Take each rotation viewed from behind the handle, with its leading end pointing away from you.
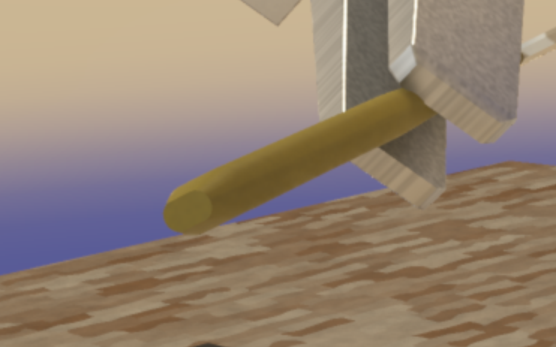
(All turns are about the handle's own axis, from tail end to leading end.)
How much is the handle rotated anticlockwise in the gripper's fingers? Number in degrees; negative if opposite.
+18

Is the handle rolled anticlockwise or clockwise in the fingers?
Anticlockwise
